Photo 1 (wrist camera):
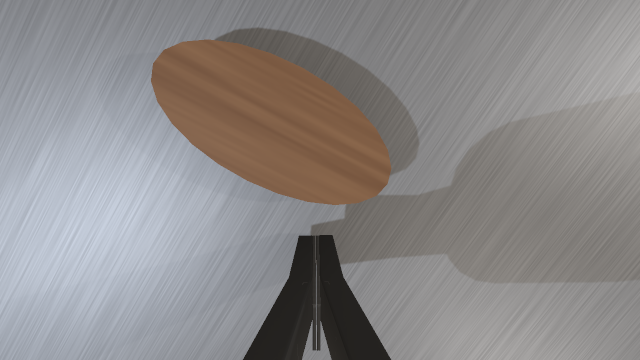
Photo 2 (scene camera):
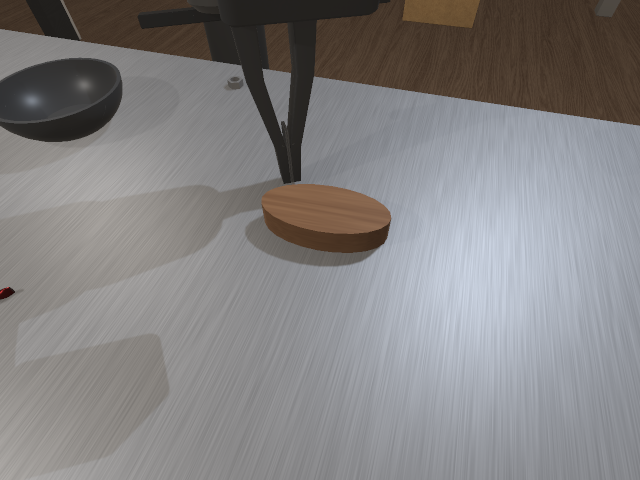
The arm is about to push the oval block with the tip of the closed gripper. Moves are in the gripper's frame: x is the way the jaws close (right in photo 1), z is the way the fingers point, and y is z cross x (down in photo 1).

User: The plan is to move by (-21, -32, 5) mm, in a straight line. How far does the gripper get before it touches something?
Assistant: About 21 mm

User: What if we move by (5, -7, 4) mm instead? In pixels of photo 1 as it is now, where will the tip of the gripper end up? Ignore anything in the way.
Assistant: (329, 233)
